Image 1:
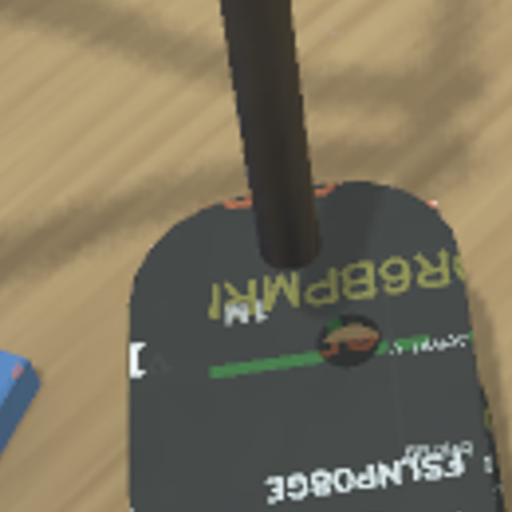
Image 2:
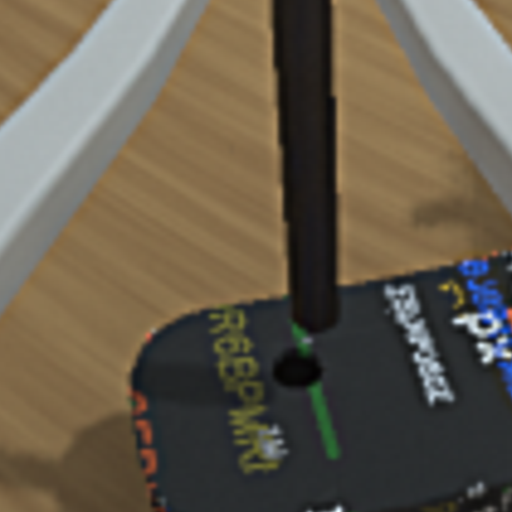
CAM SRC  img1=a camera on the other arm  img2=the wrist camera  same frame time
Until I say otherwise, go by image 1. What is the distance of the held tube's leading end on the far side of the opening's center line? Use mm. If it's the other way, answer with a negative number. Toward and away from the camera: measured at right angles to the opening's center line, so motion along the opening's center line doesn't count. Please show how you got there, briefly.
Image 1: tip at (290,246), opening at (349,340)
Image 2: tip at (315,314), opening at (297,368)
Let g be the gap along the axis, d the offset away from image 1's camera, and s the offset to the right in image 1
s ≈ -3.1 mm
In image 1 it looks 10.2 mm out along the axis: 0.6 g + 0.8 d + 0.01 s = 10.2
In image 2 it looks 7.0 mm out along the axis: 0.49 g - 0.32 d + 0.81 s = 7.0
Solving: g = 18.6 mm, d = -1.2 mm
Answer: -1.2

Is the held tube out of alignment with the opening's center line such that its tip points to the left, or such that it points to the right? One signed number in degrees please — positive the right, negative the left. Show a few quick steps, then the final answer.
Tip at (290,246)
30 mm back along its center line: (257,18)
If it were straight, that would be at (227,26)
The difference has a component of 31.3 px to the right
At about 11.84 px/mm, that's 31.3 / 11.84 = 2.6 mm
Its rear end leans asin(2.6 / 30) = 5° that way, so its tip points to the left
Answer: -5
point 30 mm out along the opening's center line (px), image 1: (297,151)
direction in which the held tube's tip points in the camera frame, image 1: [-0.04, 0.67, 0.74]
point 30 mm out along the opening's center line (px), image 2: (297,247)
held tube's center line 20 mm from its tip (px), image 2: (310,211)
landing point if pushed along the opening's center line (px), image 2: (313,384)
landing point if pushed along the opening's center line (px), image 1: (322,356)

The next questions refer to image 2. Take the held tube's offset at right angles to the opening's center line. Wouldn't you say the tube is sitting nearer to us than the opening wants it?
Yes

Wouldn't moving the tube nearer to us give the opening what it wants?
No
